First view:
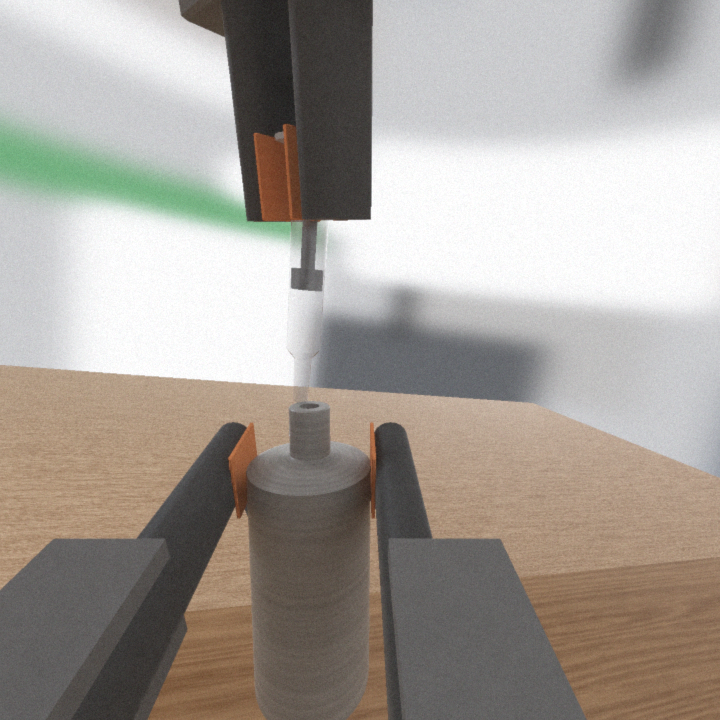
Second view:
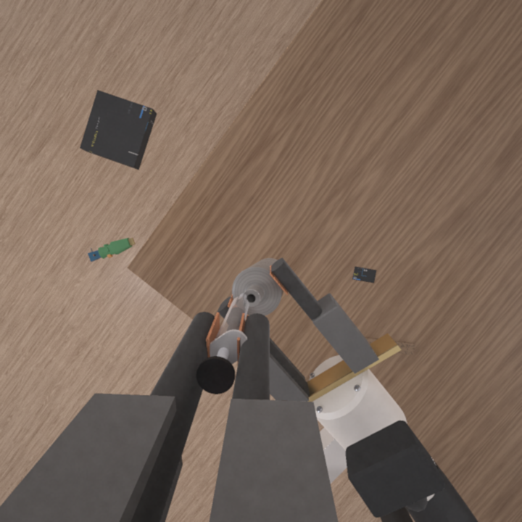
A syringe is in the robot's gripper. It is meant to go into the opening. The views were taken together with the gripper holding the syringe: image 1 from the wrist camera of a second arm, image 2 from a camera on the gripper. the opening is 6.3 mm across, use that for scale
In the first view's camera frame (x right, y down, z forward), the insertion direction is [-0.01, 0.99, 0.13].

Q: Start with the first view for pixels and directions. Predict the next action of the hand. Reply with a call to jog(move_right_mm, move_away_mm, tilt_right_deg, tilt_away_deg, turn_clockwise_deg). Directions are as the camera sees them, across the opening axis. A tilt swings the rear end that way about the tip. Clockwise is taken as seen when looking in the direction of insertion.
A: jog(2.8, -4.8, -4, 8, 0)
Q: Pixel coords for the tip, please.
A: (300, 400)
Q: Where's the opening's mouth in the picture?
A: (309, 406)
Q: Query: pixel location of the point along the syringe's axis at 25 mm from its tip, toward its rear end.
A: (304, 323)
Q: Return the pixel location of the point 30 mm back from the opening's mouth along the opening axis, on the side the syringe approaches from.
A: (308, 308)
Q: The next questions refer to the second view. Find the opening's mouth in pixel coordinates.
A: (251, 298)
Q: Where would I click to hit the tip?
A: (243, 296)
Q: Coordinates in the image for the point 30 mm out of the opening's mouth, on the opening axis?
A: (240, 311)
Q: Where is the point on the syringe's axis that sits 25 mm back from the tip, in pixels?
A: (238, 308)
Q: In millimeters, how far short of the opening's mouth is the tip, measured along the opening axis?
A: 0.7 mm
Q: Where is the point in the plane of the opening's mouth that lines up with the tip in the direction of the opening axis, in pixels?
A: (243, 296)
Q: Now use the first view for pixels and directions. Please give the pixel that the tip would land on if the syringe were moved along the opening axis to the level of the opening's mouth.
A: (300, 402)
